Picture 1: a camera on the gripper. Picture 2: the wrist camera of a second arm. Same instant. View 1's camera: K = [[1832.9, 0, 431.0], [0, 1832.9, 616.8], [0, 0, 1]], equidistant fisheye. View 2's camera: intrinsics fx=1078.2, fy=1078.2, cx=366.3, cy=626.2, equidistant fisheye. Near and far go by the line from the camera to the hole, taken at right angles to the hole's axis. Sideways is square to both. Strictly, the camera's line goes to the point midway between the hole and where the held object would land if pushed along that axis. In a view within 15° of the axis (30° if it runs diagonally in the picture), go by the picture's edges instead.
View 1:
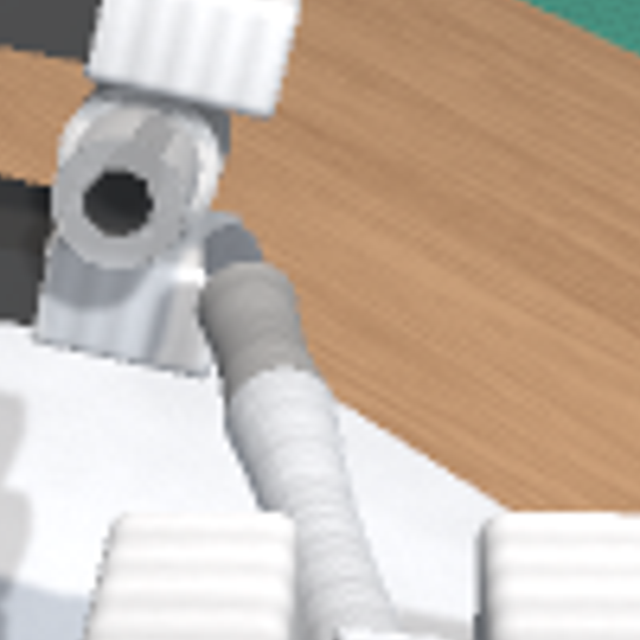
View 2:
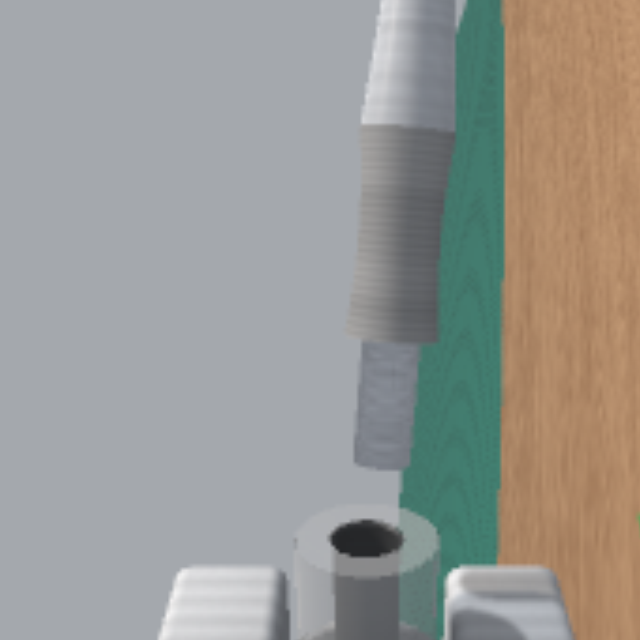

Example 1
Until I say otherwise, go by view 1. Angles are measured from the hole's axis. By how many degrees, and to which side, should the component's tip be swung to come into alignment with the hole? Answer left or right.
14 degrees, right
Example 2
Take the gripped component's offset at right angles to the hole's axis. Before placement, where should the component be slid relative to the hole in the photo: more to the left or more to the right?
It should be slid more to the left.
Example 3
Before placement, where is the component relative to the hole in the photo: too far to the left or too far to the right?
It's too far to the right.
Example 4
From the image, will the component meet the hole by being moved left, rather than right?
Yes
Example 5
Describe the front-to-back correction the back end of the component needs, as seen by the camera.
Leaning toward the camera
